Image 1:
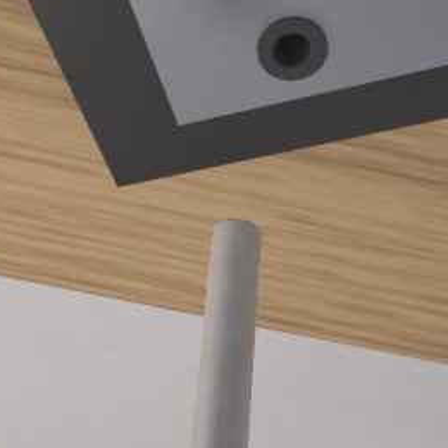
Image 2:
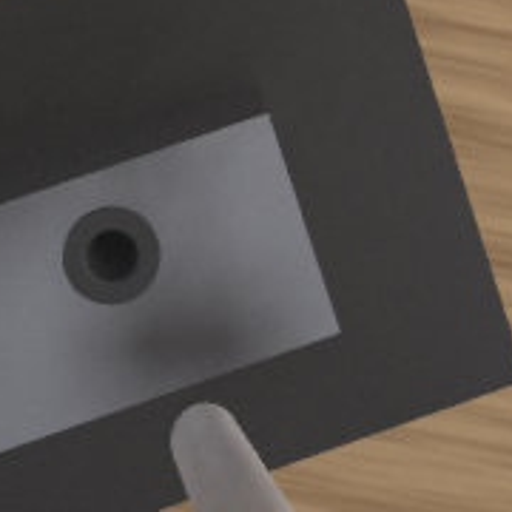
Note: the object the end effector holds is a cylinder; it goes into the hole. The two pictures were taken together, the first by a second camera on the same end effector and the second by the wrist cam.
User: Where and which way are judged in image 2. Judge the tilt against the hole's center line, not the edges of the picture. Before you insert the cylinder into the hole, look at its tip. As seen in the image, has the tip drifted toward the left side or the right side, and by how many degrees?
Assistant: The left side, 4 degrees

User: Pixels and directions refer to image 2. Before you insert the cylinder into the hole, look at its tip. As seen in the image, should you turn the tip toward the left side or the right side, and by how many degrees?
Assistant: The right side, 4 degrees

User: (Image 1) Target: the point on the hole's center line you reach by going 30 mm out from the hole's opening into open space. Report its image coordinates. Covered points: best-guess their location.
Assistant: (300, 114)

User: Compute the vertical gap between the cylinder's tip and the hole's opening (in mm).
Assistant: 69.5 mm

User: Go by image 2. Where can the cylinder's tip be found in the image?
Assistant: (204, 439)

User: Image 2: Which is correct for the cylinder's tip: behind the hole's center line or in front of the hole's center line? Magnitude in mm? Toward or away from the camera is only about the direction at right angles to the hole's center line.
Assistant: in front, 1.3 mm

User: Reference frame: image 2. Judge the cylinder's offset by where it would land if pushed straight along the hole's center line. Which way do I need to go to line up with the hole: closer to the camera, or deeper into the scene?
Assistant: Deeper into the scene.

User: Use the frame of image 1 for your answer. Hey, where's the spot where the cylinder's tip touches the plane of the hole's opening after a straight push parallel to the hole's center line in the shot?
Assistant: (236, 53)

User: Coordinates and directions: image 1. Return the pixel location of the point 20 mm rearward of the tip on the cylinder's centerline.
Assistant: (229, 323)

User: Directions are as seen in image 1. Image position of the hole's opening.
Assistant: (292, 51)

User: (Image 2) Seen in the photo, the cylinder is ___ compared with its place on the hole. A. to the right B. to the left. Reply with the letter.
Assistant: A

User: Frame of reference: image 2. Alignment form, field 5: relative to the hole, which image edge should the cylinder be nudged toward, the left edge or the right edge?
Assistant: Left edge

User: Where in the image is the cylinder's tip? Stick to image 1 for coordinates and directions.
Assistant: (237, 228)

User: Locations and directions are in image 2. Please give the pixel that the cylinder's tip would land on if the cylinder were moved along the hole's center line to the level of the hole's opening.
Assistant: (189, 249)

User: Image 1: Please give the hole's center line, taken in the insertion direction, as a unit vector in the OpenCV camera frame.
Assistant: [0.06, -0.60, 0.80]

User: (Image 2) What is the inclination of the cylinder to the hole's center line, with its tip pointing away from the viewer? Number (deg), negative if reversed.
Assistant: 18

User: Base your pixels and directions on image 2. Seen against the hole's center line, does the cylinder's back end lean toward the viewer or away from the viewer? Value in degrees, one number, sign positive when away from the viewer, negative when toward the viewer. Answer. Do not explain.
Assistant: -18

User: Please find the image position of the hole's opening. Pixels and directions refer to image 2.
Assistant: (111, 257)

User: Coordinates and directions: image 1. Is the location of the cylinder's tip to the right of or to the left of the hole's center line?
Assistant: left
